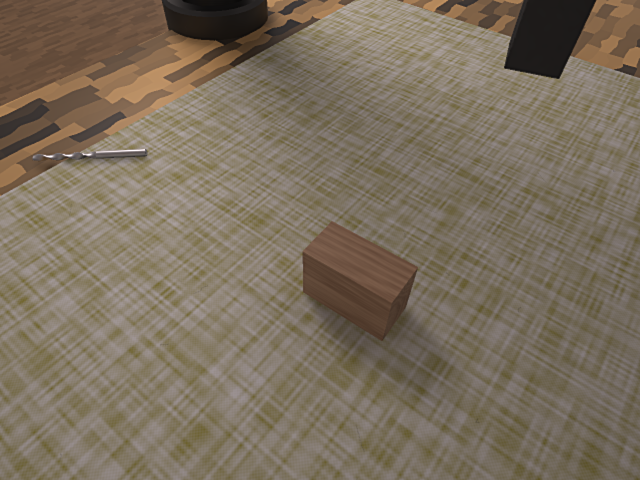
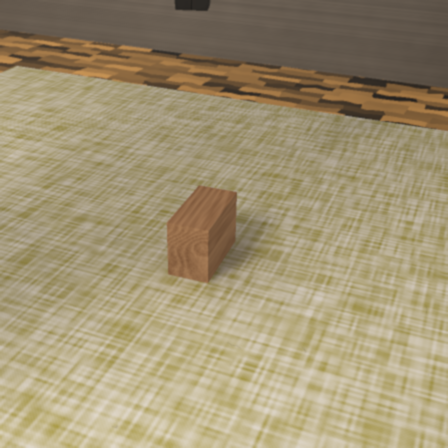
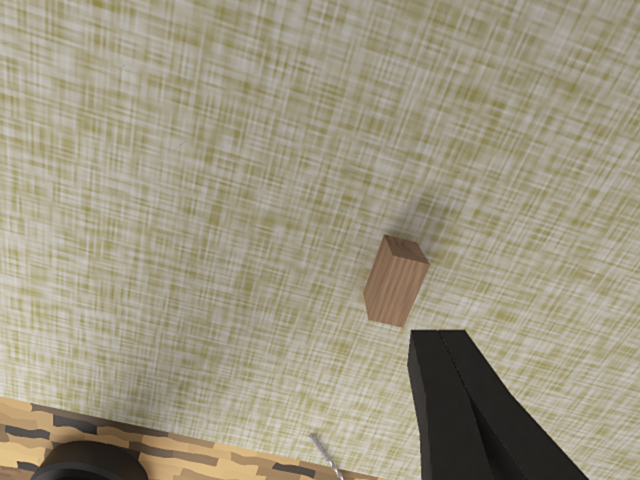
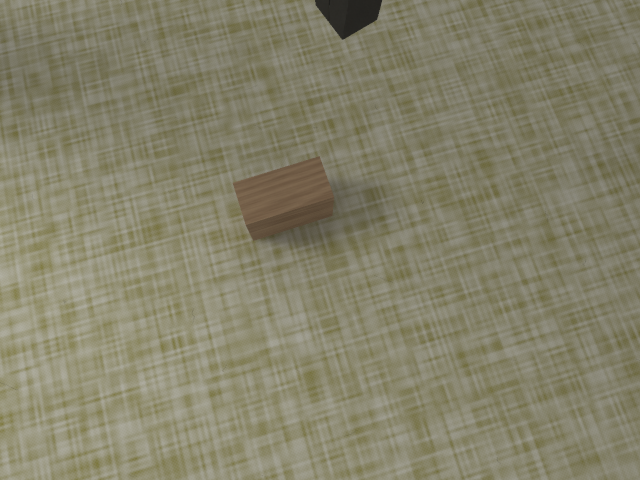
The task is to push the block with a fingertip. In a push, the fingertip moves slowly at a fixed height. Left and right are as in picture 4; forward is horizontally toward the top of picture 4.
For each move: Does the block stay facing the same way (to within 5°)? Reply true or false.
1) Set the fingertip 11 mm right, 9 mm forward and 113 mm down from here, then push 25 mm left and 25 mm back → true
